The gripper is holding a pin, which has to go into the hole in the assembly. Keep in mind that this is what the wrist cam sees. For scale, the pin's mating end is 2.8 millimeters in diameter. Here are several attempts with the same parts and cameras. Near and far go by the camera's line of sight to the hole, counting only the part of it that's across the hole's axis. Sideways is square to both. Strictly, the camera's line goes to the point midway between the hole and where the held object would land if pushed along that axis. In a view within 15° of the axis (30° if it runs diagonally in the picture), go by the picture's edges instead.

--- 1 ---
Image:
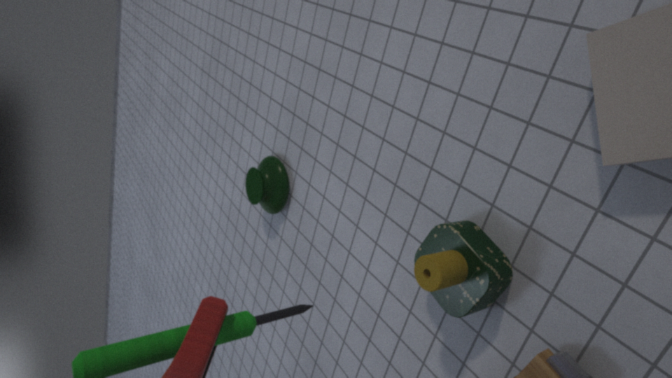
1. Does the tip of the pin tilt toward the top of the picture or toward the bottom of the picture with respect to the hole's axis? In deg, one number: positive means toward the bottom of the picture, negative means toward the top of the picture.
-1
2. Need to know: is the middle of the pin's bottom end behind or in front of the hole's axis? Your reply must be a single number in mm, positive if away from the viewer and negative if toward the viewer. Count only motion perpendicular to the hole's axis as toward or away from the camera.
8
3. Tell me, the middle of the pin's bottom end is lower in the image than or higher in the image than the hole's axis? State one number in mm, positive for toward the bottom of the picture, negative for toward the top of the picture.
1
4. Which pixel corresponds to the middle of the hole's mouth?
(426, 273)
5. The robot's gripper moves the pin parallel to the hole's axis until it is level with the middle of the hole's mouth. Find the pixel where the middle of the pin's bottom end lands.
(412, 280)
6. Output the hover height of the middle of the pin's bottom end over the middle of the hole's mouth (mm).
47

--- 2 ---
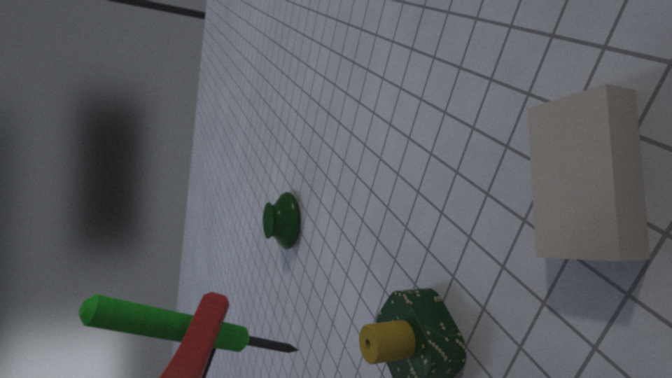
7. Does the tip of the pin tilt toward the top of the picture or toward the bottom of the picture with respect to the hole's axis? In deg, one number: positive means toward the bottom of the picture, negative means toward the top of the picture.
13
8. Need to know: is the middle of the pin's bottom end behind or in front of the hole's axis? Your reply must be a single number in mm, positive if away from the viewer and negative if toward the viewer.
-2
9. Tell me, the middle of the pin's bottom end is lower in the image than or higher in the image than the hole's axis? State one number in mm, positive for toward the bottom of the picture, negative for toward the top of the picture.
-1
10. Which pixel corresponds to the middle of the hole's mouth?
(367, 344)
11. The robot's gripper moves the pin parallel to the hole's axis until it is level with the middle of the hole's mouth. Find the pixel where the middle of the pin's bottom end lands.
(370, 340)
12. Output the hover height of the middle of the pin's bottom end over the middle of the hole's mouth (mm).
27

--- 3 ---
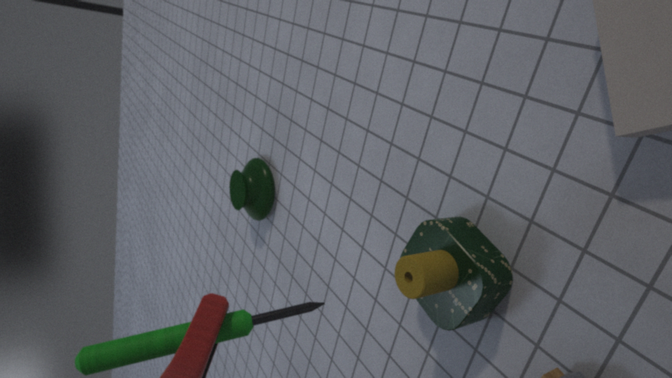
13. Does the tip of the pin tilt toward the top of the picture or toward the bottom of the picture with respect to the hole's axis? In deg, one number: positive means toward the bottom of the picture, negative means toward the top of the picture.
-1
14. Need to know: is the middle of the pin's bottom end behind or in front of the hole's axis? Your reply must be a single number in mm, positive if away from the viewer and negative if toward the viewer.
7
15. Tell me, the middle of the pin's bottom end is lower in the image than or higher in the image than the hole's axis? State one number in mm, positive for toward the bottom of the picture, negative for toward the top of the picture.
2
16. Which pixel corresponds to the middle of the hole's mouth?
(408, 277)
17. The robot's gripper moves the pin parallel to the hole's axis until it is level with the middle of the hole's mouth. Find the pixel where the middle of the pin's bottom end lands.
(395, 287)
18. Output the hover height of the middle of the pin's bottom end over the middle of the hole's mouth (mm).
28
